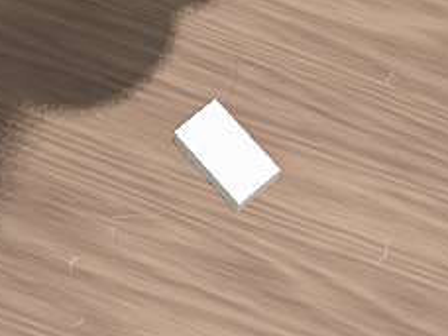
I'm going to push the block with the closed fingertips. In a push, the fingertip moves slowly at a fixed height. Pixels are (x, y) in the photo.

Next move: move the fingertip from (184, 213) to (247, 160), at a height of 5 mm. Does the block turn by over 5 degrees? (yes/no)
yes
